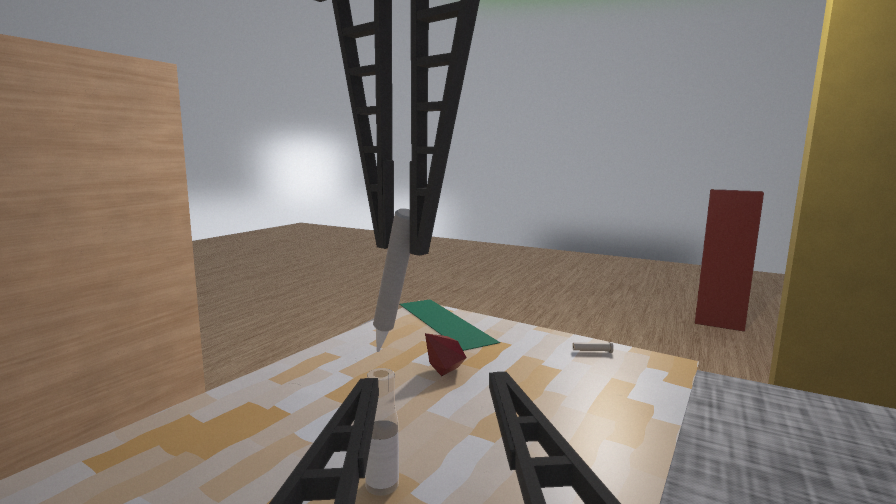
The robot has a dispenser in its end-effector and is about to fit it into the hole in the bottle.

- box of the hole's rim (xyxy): [372, 370, 388, 377]
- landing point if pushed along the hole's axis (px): (378, 373)
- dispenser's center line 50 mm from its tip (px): (396, 264)
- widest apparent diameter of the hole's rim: 16 px
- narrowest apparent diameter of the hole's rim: 7 px

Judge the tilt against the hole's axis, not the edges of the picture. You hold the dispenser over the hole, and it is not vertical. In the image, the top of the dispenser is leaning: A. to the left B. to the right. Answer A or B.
B

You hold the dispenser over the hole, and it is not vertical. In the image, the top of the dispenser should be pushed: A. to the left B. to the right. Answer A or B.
A
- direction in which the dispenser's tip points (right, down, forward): [-0.22, 0.88, 0.42]

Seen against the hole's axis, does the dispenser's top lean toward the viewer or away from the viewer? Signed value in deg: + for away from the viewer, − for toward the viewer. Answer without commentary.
-16.1

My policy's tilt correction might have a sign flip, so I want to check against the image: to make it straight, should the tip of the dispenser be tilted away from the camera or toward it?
The tip should be tilted toward the camera.
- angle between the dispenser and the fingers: 18.9°
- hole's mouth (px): (380, 373)
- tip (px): (377, 351)
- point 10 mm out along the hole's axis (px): (380, 354)
